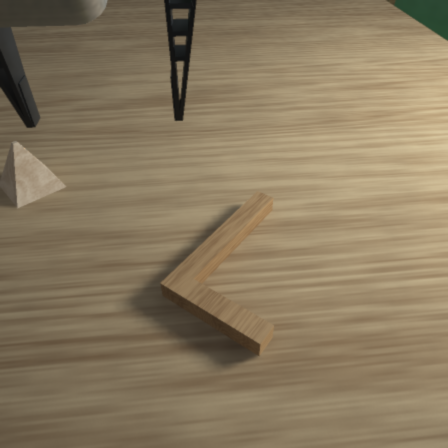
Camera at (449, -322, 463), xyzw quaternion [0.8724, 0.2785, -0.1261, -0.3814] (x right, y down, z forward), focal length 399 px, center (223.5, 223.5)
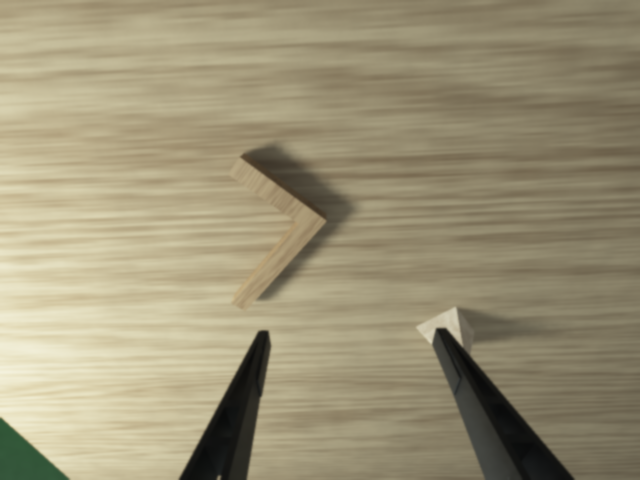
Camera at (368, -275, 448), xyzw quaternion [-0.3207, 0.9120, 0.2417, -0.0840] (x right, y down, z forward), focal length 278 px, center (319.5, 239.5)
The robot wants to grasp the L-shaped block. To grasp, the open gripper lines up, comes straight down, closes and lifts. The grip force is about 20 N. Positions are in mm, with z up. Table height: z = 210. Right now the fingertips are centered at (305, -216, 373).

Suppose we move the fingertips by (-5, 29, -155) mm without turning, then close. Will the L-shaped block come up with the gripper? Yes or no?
Yes
